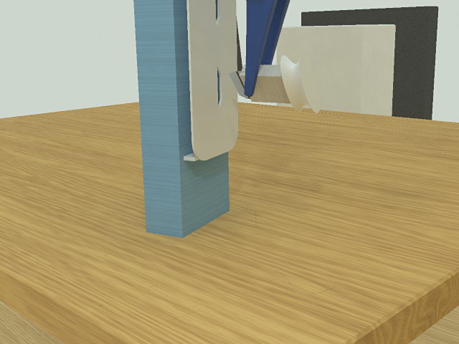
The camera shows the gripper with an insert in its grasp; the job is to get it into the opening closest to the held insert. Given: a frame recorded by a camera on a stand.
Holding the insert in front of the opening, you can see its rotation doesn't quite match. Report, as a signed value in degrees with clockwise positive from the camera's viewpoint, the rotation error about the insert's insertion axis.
-43 degrees

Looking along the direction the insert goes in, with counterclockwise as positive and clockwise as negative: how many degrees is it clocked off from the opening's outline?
43°

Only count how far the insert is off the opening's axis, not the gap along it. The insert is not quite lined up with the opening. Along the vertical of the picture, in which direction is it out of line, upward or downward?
Upward

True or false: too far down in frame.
False

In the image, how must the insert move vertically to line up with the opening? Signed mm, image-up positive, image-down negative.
-3.8 mm
